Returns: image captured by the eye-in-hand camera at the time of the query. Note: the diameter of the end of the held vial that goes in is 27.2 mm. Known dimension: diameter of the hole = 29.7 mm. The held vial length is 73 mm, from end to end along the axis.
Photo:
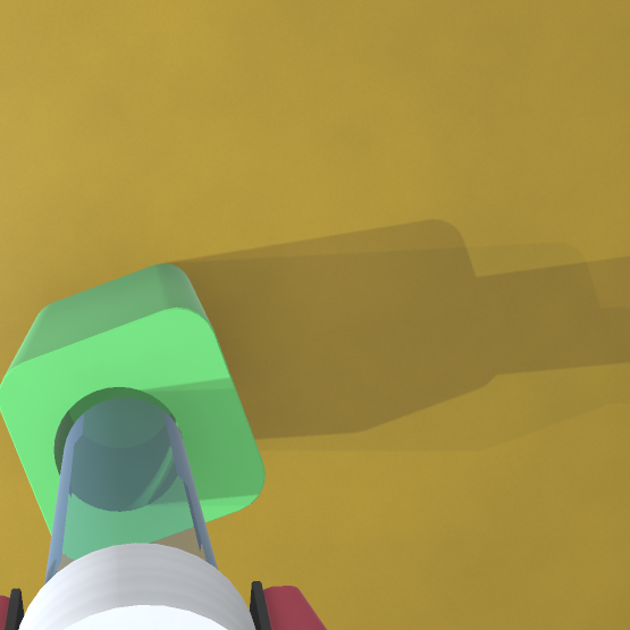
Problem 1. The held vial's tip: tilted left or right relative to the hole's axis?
Left
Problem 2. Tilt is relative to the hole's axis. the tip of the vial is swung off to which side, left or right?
left
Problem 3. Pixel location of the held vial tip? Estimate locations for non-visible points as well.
[124, 454]
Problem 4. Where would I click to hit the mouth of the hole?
[118, 449]
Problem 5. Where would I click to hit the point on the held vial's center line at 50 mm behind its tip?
[133, 603]
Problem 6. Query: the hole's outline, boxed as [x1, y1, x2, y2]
[54, 387, 183, 511]
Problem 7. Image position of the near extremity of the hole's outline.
[119, 387]
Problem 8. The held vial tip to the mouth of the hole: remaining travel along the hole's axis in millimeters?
2.0 mm
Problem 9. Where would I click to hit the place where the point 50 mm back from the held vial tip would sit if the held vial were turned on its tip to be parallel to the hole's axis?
[123, 607]
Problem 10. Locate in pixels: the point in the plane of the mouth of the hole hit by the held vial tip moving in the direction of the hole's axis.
[124, 450]
